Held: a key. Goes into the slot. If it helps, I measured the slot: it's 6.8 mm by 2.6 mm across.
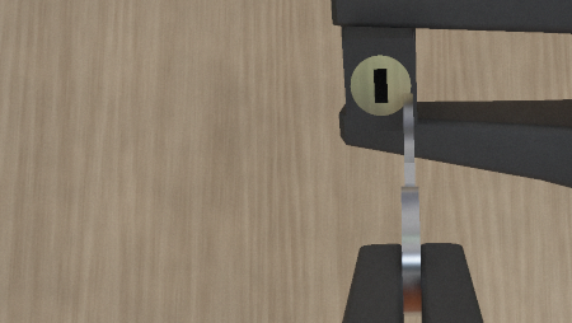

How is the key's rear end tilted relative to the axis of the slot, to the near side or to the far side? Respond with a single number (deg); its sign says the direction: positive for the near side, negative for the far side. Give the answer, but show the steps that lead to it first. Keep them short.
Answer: If it were straight, the key would be seen about 16° from end-on
It's seen about 37° from end-on
Its rear end leans 37 - 16 = 21° to the far side, so its tip points to the near side
So: -21
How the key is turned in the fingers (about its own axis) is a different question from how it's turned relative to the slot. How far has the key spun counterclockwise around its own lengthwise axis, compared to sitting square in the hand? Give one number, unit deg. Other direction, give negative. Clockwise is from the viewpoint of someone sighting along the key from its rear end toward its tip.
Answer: 0
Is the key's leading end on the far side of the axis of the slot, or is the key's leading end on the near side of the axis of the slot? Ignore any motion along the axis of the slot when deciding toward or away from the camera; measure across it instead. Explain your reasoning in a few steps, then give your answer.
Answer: Tip at [408, 97], slot at [380, 86]
Gap along the axis ≈ 0.5 mm
Pushed straight in, it lands at [408, 96]
Its miss has a component of 12.6 px to the far side
Scale that way ≈ 4.98 px/mm
Offset = 12.6 / 4.98 = 2.5 mm
So: far side
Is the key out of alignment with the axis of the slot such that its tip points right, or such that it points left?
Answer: right
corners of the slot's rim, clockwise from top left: [373, 69], [386, 68], [388, 102], [374, 103]
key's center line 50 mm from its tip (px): [412, 287]
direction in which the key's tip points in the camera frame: [-0.04, -0.77, 0.63]
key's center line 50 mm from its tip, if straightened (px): [421, 191]
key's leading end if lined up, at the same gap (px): [380, 86]
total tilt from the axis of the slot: 21 degrees
